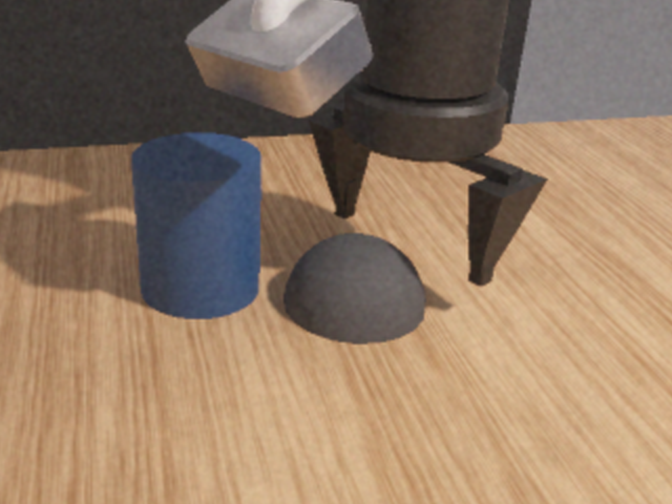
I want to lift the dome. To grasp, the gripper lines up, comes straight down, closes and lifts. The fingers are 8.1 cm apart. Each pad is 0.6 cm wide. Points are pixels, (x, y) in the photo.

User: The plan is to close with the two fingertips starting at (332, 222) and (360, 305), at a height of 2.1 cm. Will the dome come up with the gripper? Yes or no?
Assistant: No
